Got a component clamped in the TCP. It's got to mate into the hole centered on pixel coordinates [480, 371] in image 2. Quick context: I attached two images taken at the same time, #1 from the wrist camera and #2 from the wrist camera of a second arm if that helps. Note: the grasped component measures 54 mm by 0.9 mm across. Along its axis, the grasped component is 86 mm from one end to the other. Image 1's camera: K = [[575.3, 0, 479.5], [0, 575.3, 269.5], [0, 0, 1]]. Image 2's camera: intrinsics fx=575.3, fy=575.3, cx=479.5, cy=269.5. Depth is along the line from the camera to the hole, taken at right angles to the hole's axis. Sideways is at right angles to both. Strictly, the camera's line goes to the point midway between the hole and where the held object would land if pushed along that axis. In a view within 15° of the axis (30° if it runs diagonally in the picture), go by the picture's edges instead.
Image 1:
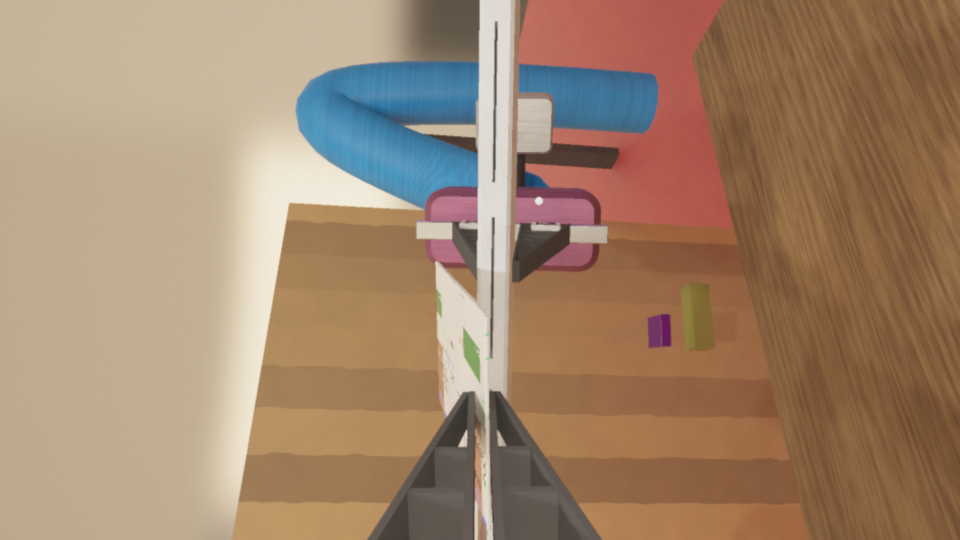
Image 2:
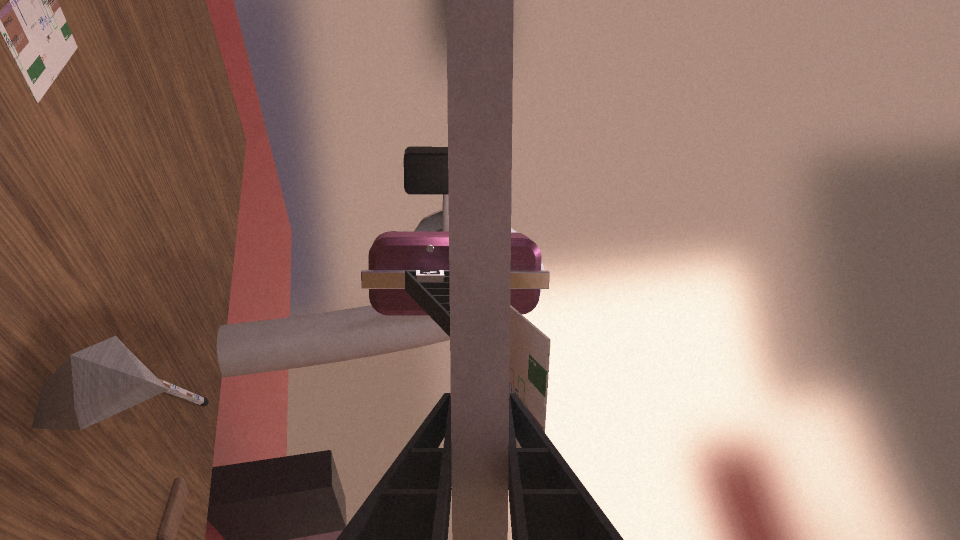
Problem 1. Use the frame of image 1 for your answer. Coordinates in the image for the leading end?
(438, 331)
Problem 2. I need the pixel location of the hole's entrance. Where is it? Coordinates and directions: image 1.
(492, 289)
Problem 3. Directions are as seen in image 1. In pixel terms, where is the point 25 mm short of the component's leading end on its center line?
(448, 350)
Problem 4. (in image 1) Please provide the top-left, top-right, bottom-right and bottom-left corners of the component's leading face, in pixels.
(435, 265), (438, 264), (441, 395), (439, 396)
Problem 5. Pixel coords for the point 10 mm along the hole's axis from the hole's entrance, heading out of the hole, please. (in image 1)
(490, 296)
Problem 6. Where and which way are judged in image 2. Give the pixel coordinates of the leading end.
(544, 420)
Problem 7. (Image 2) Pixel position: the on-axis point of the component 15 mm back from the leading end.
(526, 399)
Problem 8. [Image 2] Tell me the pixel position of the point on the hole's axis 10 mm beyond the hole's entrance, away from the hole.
(480, 359)
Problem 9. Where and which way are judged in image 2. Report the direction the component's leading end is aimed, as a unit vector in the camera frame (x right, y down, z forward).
[0.30, 0.24, -0.92]
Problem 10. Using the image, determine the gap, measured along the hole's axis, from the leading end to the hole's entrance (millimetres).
1.2
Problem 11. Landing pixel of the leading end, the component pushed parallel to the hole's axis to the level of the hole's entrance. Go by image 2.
(545, 422)
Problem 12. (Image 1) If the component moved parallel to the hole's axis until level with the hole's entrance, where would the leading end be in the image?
(439, 330)
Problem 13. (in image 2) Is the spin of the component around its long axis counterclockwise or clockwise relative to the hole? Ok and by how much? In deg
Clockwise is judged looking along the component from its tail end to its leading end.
1 degree counterclockwise
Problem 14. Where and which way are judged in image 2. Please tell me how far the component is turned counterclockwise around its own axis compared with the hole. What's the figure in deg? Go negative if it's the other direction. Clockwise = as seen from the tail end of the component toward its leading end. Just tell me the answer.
+1
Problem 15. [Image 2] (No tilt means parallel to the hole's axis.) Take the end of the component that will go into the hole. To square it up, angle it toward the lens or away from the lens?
Toward the lens
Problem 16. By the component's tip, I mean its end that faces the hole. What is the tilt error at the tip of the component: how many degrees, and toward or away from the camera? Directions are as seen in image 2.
5° away from the camera
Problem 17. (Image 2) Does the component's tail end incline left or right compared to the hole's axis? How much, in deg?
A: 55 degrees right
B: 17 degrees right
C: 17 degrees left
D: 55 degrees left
C
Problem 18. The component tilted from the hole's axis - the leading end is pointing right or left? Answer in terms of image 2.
Right
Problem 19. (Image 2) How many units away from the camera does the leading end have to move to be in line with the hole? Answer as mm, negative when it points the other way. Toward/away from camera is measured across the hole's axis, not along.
-19.4
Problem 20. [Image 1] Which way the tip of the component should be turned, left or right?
It should be turned to the right.
